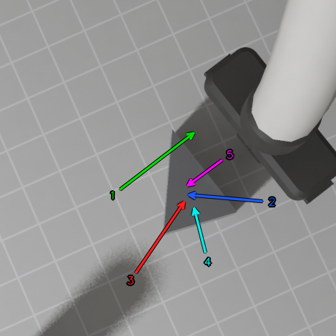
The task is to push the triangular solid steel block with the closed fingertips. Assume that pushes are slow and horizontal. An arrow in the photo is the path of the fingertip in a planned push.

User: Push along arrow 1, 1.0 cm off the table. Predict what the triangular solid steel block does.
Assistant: It slides, and turns clockwise by about 35° (seen from above).
